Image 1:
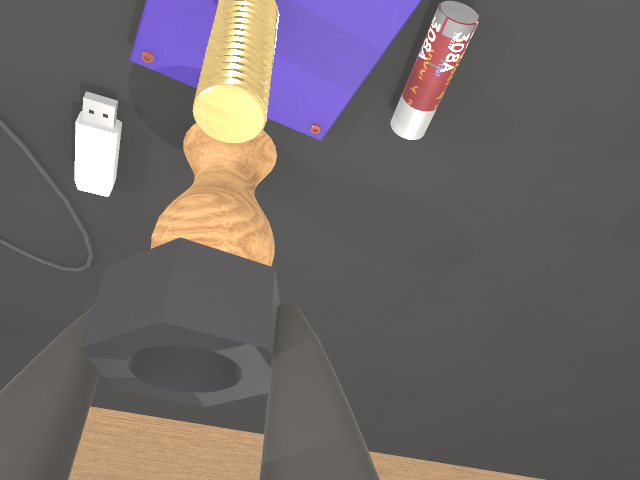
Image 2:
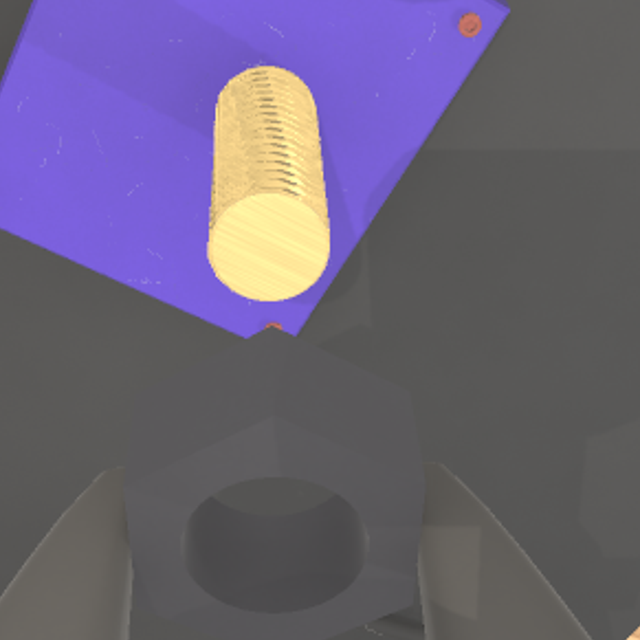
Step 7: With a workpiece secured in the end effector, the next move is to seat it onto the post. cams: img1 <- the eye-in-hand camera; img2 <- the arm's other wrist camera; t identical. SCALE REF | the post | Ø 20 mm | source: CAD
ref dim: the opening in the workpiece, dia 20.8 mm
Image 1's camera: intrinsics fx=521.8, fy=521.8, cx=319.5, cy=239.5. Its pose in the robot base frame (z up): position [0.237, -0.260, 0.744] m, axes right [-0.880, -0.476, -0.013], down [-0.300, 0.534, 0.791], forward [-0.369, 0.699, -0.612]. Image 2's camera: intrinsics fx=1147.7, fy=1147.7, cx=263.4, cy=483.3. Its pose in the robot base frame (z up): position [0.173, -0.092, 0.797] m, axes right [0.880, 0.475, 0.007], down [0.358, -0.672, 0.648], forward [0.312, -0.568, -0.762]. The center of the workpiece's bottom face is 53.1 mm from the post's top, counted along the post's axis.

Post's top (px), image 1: (229, 117)
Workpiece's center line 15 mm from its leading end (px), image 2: (274, 536)
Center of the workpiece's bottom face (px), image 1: (200, 292)
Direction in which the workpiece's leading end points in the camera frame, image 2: [-0.01, -0.65, 0.76]
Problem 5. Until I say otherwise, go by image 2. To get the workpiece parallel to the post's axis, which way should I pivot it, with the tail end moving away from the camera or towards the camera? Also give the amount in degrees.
0°
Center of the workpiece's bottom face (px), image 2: (272, 452)
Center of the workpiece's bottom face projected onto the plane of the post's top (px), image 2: (268, 241)
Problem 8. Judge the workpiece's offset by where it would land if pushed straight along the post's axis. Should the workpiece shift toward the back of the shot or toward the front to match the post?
Toward the back
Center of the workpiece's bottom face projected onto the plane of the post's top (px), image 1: (230, 122)
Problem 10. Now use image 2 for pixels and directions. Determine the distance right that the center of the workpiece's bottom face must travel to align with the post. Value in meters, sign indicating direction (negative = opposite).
0.000
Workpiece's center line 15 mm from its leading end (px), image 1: (187, 360)
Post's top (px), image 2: (269, 250)
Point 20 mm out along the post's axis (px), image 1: (219, 170)
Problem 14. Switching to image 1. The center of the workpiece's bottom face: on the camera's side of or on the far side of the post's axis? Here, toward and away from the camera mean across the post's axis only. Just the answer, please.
Far side
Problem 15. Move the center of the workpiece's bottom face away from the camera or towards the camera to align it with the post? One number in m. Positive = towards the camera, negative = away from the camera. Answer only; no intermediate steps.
0.002
